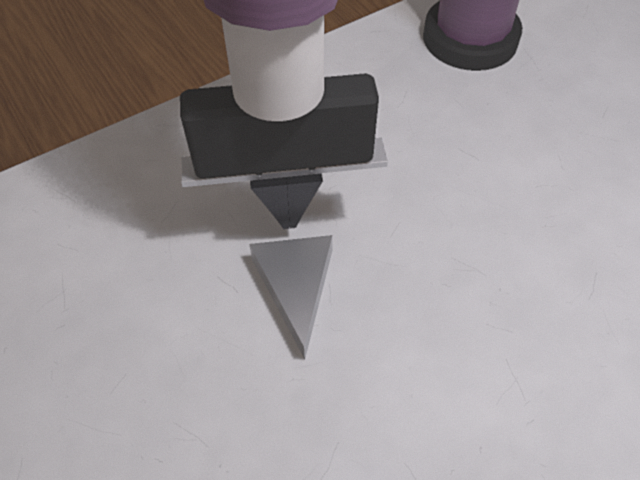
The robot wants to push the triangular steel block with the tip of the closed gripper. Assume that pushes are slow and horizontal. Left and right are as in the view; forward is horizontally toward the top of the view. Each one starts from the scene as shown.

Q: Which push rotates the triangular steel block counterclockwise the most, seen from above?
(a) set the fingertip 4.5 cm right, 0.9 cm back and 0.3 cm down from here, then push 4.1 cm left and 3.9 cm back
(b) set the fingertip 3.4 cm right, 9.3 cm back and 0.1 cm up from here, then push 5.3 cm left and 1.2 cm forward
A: (a)

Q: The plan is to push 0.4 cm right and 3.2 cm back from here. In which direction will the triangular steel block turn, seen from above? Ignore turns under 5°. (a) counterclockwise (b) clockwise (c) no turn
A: c

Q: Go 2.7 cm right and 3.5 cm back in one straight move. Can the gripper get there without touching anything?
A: No.
